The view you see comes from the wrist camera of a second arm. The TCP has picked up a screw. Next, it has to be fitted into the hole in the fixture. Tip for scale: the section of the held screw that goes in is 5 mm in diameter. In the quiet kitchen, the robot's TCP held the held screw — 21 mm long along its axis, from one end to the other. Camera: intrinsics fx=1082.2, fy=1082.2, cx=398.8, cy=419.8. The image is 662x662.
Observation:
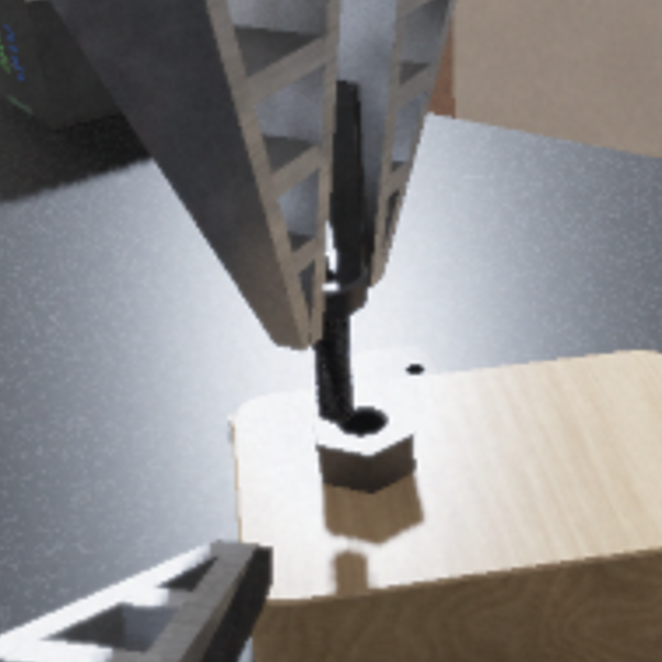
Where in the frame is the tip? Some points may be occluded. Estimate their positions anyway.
(335, 412)
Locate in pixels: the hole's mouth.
(362, 421)
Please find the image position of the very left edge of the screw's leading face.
(316, 413)
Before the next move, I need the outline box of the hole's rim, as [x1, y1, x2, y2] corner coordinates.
[340, 408, 385, 434]
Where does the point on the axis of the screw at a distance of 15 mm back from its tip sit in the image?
(329, 313)
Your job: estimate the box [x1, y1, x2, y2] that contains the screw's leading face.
[316, 401, 354, 424]
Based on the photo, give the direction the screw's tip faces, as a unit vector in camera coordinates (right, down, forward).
[0.02, 0.78, 0.62]
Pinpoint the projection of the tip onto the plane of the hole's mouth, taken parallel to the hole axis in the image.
(337, 434)
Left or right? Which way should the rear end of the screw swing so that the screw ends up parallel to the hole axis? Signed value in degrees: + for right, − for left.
-1
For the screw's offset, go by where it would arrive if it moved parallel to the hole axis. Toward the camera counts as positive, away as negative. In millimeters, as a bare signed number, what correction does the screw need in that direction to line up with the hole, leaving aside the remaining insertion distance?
-2.5
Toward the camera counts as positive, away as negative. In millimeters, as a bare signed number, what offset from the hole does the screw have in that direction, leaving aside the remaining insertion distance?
2.5
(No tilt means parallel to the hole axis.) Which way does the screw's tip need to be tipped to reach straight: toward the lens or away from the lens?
Toward the lens, by 4°.
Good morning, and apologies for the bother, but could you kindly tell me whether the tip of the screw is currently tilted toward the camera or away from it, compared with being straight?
Away
